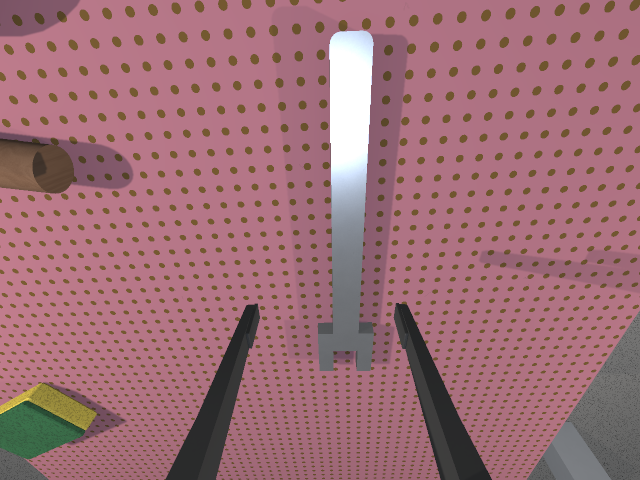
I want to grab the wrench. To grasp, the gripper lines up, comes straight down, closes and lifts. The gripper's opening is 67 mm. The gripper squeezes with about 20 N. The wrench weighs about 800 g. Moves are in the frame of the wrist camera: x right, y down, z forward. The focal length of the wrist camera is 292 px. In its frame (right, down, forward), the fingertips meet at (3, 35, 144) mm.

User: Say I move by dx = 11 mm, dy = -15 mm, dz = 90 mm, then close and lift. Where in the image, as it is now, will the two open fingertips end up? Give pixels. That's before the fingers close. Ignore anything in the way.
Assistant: (296, 264) and (379, 264)

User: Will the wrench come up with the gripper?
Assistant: Yes
